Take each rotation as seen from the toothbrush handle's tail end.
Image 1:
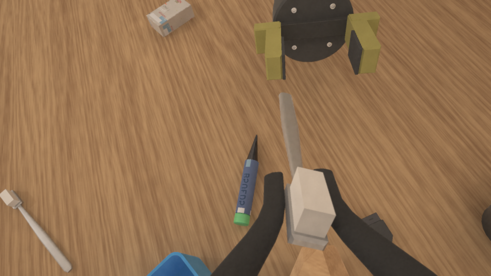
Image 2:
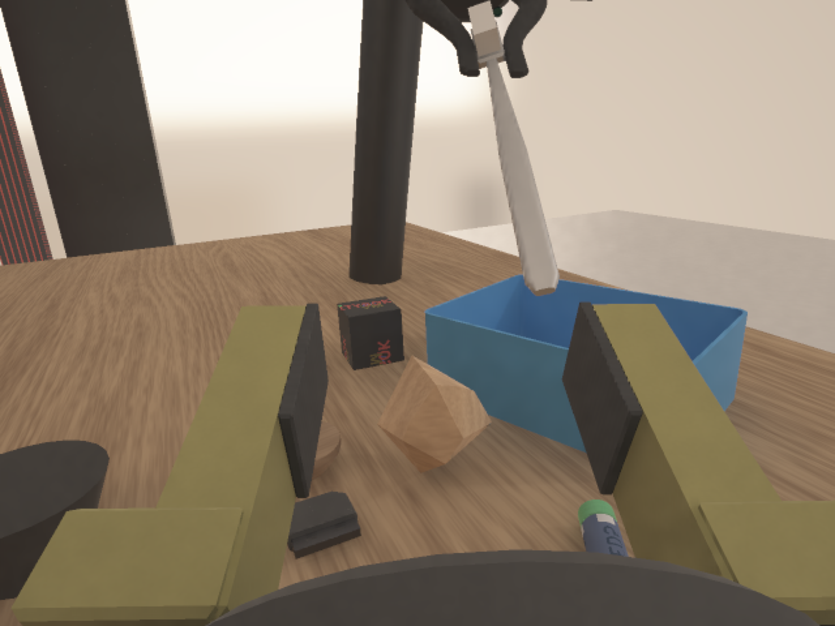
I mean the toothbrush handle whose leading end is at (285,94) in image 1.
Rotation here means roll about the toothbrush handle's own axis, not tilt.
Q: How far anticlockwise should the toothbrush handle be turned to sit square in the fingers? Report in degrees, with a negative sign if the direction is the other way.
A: 21

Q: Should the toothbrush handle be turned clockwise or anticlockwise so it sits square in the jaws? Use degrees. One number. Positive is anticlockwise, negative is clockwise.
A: 21
